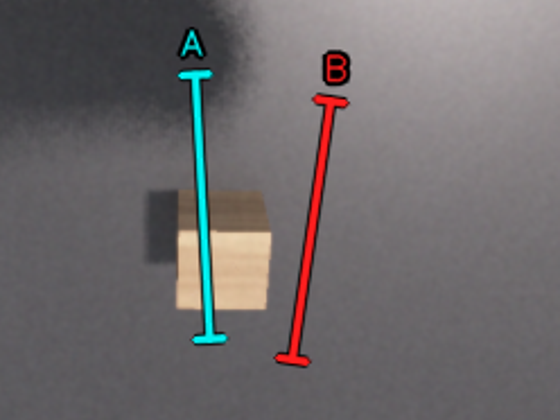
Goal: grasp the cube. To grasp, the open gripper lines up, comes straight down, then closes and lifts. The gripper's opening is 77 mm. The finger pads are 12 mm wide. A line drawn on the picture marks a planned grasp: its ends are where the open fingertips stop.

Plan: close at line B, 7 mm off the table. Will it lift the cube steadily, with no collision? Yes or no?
No
